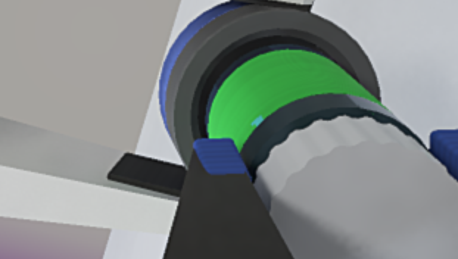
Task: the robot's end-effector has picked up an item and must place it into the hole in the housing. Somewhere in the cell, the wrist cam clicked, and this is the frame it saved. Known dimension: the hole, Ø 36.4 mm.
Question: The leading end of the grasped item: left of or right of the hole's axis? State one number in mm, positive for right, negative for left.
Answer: 0.0
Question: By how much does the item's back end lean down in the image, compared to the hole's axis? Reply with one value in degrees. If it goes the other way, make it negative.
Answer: 2
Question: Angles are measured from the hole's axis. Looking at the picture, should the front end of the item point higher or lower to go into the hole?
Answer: lower
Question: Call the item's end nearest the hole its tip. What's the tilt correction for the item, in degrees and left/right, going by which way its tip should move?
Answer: 4° left
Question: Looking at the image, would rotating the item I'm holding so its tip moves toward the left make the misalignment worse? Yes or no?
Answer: No
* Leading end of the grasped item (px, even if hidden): (279, 114)
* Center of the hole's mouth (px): (277, 114)
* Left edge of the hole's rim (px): (199, 116)
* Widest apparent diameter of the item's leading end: 133 px
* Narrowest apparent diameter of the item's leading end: 124 px
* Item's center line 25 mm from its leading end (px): (306, 153)
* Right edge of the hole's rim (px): (355, 113)
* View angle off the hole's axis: 22°
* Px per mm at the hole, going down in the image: 4.2
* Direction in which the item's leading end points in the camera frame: [0.01, -0.21, 0.98]
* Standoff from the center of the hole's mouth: 1.2 mm
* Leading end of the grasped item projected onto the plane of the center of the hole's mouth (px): (277, 113)
